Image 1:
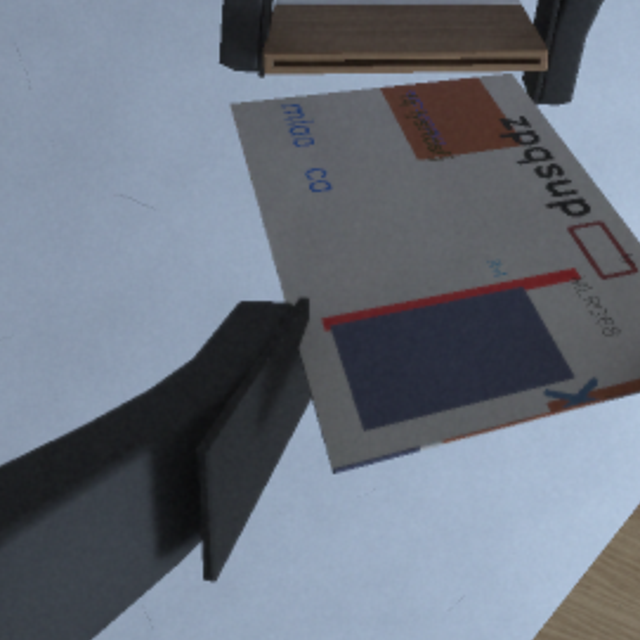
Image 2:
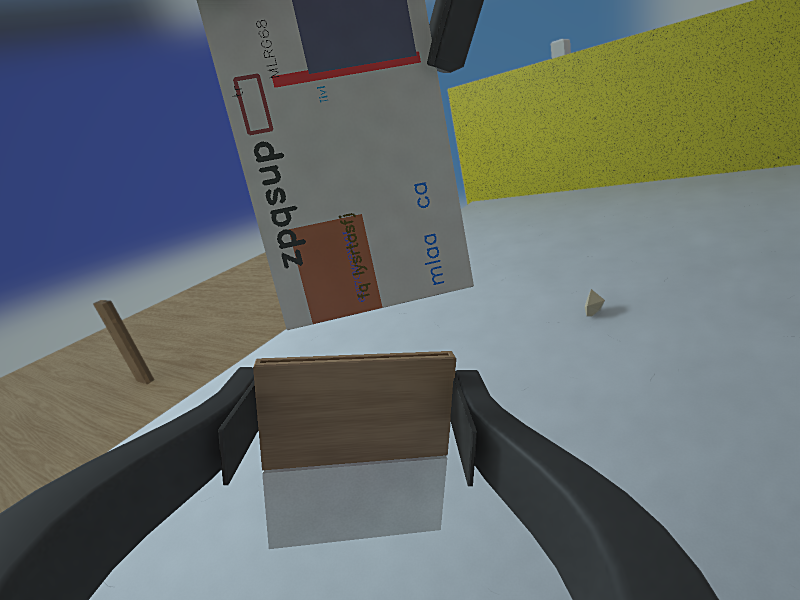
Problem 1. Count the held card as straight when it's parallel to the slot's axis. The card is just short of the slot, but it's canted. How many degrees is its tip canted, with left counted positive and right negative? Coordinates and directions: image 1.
+12°
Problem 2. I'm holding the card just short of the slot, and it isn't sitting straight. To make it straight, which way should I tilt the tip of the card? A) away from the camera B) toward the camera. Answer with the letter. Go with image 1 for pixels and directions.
A
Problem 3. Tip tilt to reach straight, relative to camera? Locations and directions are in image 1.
10° away from the camera.
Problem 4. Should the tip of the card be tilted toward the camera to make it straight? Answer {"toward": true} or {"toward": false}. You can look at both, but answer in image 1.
{"toward": false}
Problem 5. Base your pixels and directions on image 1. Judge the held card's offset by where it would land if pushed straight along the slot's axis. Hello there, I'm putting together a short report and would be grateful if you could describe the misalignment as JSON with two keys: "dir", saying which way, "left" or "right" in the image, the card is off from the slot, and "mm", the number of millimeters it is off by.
{"dir": "left", "mm": 6.7}
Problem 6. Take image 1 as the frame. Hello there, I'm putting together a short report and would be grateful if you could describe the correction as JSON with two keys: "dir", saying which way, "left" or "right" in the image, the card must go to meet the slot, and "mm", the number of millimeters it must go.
{"dir": "right", "mm": 6.7}
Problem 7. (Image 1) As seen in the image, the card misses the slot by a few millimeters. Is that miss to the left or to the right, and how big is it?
To the left, 6.7 mm
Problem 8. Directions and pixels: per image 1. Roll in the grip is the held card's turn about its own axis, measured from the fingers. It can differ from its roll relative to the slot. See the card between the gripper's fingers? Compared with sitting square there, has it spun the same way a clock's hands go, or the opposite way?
It has spun the same way as a clock's hands, by 4°.
